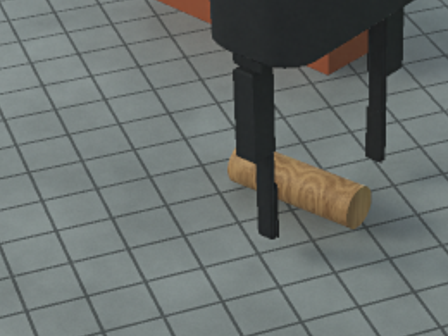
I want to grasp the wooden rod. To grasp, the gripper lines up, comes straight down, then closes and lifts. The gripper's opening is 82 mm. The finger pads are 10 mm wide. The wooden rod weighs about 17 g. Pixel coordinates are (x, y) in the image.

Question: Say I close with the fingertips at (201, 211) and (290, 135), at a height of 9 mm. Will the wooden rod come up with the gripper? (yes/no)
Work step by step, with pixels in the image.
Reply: Way in: clear.
The fingers overlap it by 14 mm from their tips.
Width at the pads: 22 mm
Once gripped, the pads press on it head-on.
Weight: about 17 g
Center of mass: (298, 184), 31 mm horizontally from the middle of where it's gripped
The pads can hold that.
Answer: yes
